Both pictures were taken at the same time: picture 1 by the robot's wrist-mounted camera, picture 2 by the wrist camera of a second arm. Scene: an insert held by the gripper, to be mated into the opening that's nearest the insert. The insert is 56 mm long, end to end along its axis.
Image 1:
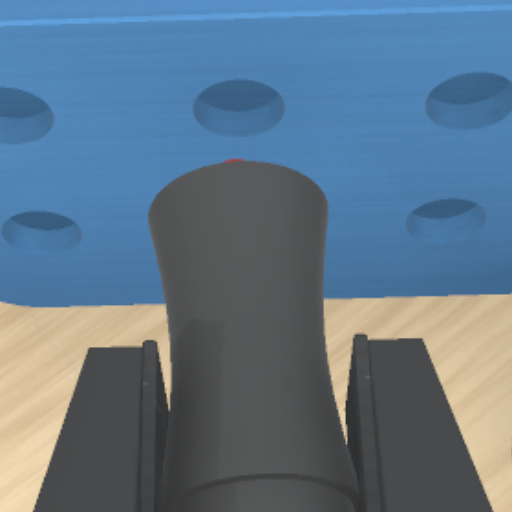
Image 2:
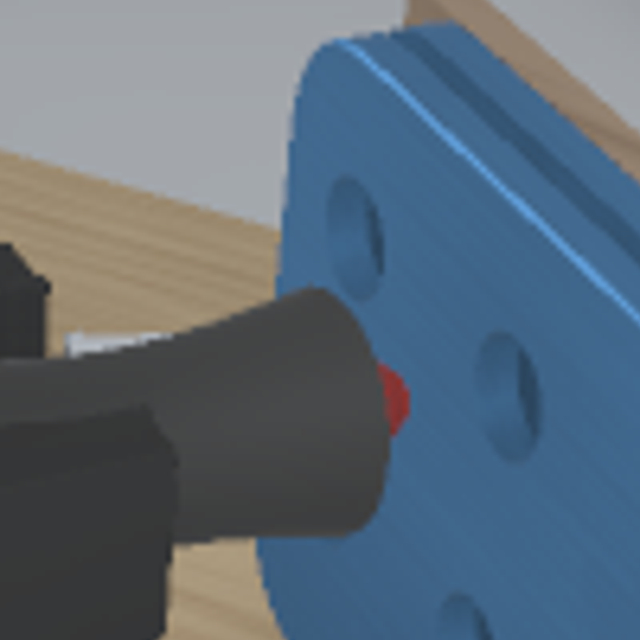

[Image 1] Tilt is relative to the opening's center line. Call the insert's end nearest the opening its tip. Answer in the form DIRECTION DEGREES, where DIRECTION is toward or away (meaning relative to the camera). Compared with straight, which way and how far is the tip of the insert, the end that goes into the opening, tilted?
away 2
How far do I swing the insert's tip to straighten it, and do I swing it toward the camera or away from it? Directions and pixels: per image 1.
2°, toward the camera
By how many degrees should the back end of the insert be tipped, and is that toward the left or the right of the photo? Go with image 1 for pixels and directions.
2°, toward the left.
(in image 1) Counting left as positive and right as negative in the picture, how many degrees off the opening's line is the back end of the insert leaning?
-2°
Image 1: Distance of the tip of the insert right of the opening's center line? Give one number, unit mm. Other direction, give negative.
-0.6
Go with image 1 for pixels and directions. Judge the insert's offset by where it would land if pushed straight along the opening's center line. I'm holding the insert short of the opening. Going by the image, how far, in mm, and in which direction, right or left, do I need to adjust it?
0.6 mm, right
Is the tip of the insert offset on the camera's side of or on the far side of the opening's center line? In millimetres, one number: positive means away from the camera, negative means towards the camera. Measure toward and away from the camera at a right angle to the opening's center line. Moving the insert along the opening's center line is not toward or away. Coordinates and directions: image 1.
-1.8
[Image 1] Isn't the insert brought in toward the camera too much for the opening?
Yes
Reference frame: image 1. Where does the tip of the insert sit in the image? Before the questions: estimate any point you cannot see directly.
(234, 170)
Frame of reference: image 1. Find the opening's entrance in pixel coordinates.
(238, 109)
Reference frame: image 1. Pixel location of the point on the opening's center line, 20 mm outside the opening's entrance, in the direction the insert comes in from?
(242, 252)
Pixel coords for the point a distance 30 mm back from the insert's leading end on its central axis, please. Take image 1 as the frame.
(252, 407)
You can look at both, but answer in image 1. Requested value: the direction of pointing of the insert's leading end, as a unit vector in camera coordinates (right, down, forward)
[-0.06, -0.83, 0.56]
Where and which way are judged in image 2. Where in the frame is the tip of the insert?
(396, 398)
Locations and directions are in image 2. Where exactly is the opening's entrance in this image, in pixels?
(507, 398)
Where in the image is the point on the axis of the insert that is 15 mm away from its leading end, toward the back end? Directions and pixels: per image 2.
(232, 431)
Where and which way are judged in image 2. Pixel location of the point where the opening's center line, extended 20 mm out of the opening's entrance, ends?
(288, 445)
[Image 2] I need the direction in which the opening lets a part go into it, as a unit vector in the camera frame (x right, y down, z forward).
[0.93, -0.25, 0.28]
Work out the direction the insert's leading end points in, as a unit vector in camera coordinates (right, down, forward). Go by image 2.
[0.91, -0.25, 0.33]
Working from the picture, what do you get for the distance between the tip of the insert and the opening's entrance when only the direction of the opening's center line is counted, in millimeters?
10.2 mm
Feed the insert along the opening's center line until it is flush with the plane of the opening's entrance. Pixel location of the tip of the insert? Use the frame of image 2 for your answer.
(506, 374)
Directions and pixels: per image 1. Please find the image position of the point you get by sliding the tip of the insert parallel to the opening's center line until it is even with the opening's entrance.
(233, 99)
